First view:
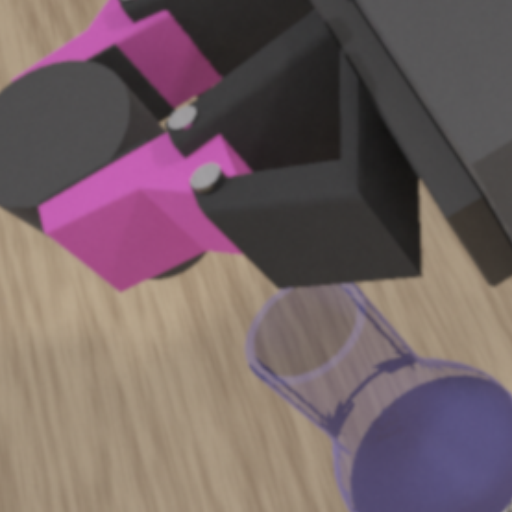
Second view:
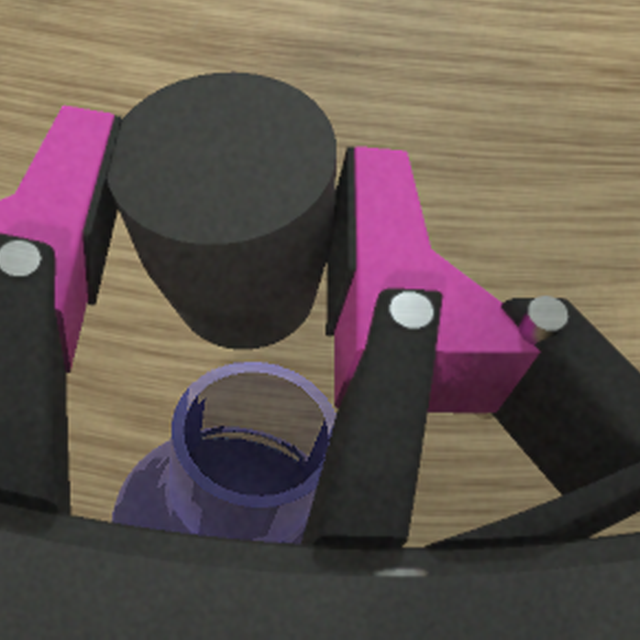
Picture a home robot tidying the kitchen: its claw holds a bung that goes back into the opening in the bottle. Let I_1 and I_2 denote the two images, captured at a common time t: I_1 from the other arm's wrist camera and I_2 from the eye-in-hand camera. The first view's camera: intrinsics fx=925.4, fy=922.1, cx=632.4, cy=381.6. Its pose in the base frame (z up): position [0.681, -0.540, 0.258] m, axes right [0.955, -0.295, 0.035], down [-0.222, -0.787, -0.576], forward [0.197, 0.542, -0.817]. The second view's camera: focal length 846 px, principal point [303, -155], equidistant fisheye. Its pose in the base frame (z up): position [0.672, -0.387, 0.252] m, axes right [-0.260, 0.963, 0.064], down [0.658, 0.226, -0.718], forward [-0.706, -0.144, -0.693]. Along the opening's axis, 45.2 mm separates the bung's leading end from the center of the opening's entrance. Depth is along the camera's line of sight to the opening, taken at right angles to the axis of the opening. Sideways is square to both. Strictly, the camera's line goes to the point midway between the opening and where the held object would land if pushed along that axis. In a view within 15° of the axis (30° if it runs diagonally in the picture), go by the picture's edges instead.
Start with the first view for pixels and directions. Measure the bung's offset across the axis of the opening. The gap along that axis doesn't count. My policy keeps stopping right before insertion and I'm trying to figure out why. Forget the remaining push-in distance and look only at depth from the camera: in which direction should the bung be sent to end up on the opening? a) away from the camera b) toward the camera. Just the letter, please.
a

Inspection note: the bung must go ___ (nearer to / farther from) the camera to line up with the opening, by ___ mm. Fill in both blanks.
Farther from, 5.0 mm

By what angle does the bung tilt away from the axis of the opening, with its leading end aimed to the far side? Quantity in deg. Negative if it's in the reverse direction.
10.6

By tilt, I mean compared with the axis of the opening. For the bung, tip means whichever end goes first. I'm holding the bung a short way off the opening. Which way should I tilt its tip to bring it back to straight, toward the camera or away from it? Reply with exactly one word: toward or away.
toward

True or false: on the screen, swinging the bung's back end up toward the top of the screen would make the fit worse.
False

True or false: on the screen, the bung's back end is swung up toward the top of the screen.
False
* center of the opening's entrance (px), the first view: [304, 327]
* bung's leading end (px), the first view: [168, 232]
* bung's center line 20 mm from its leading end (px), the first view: [97, 172]
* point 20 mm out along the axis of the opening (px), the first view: [254, 278]
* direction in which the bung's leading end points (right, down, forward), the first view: [0.14, 0.35, 0.92]
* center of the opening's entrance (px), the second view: [256, 432]
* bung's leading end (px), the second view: [245, 290]
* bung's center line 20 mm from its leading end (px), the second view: [230, 209]
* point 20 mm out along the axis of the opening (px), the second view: [268, 388]
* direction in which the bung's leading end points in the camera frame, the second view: [0.05, 0.88, 0.47]
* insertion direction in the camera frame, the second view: [-0.14, 0.88, 0.46]
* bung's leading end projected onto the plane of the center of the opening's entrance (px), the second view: [224, 411]
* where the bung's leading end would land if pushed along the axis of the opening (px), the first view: [299, 353]

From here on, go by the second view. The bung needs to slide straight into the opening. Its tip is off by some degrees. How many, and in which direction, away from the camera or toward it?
2.0 degrees, away from the camera.

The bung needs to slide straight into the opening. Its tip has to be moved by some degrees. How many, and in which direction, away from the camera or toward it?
2.0 degrees, toward the camera.
